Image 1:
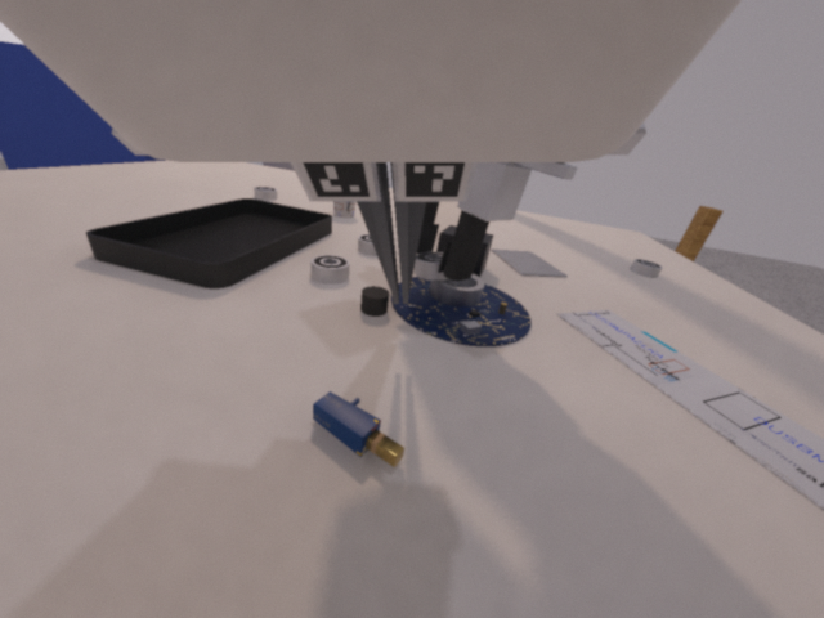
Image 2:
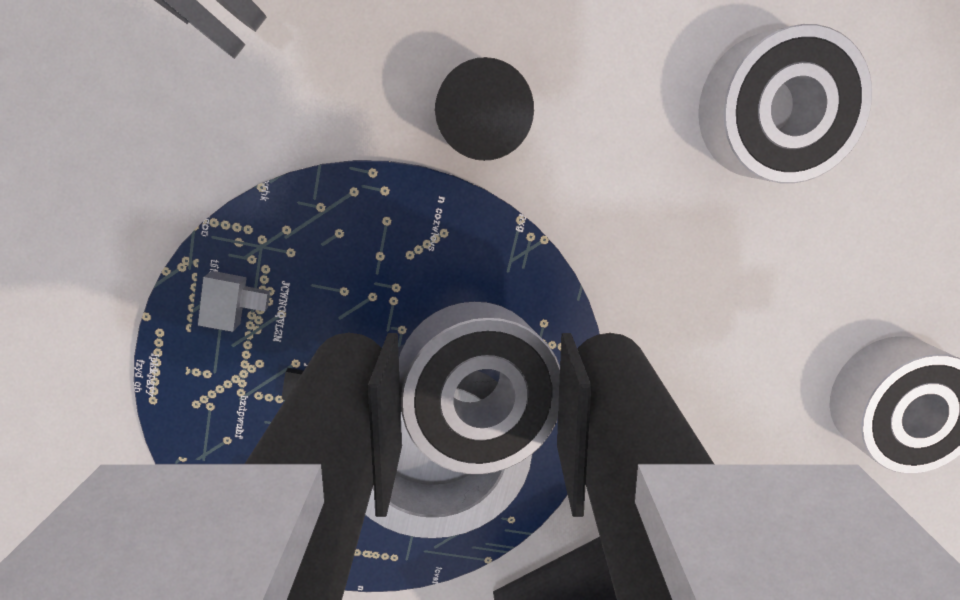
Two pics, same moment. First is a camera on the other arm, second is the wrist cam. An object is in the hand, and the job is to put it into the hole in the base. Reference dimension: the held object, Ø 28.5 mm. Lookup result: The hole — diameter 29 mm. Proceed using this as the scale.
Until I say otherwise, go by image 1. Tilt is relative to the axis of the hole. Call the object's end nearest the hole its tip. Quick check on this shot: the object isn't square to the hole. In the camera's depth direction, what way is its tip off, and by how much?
Toward the camera, 3°

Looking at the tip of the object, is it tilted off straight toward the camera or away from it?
Toward

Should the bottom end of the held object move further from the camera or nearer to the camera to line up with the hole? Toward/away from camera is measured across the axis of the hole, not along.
Further

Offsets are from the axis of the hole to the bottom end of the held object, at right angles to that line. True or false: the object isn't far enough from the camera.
True

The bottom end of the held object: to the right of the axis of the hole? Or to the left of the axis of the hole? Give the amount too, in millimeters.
Left, 17.5 mm

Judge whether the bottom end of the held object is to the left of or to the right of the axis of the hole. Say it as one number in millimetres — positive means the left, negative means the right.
17.5

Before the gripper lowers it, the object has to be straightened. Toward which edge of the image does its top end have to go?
Right

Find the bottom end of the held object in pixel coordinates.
(434, 273)

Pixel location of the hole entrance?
(457, 278)

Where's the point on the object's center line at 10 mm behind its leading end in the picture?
(435, 259)

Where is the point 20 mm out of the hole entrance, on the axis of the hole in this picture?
(463, 253)

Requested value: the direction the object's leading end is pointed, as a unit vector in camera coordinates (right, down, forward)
[-0.03, 0.90, 0.43]

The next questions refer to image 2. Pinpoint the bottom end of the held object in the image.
(471, 375)

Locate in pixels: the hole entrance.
(434, 453)

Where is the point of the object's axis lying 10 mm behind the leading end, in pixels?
(482, 394)

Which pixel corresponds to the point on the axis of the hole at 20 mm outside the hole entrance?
(435, 511)

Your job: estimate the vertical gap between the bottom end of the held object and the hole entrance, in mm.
4.4 mm

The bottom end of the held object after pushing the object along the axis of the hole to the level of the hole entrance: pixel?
(470, 366)

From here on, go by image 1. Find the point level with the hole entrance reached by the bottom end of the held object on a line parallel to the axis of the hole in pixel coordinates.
(433, 279)

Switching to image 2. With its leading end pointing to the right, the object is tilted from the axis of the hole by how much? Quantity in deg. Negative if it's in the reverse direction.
-7

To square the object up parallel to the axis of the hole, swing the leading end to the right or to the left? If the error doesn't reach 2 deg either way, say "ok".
Right
